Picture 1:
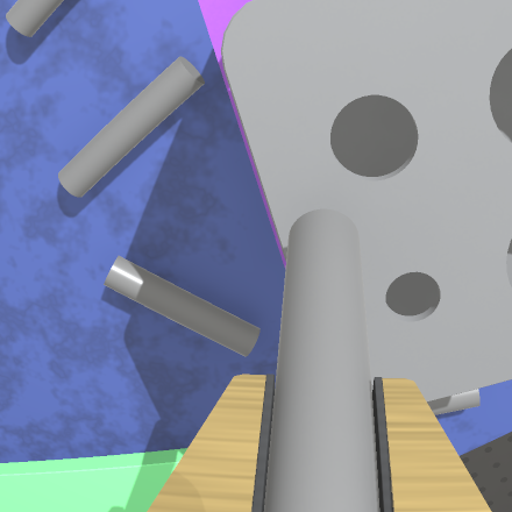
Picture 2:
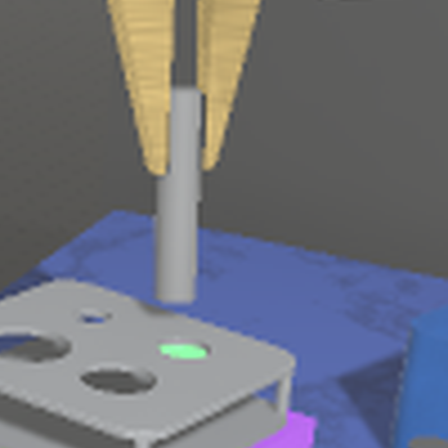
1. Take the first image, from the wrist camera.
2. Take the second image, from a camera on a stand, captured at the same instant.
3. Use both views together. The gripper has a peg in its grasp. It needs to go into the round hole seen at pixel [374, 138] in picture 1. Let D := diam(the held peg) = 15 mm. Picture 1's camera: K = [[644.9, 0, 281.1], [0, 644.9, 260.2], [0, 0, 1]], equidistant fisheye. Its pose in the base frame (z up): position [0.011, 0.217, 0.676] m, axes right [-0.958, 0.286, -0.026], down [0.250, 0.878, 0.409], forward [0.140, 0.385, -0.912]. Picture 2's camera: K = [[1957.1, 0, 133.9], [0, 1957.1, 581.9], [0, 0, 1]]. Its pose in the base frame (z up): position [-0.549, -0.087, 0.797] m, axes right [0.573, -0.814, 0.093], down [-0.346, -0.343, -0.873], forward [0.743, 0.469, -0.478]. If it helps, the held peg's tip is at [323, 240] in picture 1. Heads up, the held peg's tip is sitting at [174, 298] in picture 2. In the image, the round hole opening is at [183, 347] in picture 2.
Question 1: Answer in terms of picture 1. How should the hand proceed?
Swing the peg's rear end 3.9 degrees right and 8.2 degrees towards the camera, pivoting on its tip. Move the peg 16 mm right and 16 mm towards the camera. Then guide it straight in.
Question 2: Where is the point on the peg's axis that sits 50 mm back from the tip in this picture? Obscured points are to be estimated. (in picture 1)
[323, 413]
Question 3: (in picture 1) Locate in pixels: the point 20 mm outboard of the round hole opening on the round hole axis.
[386, 163]
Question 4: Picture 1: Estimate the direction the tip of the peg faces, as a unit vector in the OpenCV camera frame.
[0.05, -0.54, 0.84]
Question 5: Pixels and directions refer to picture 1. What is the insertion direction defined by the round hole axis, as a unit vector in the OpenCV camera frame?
[0.03, -0.41, 0.91]
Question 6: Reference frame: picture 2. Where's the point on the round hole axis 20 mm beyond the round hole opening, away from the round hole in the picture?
[189, 294]
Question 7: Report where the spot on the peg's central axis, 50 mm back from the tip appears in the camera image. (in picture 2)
[178, 158]
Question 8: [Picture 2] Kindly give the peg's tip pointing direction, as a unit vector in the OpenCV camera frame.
[-0.02, 0.94, 0.35]
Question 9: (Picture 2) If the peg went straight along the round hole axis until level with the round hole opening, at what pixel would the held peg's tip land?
[171, 323]
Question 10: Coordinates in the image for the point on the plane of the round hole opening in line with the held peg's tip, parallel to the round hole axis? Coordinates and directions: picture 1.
[322, 223]
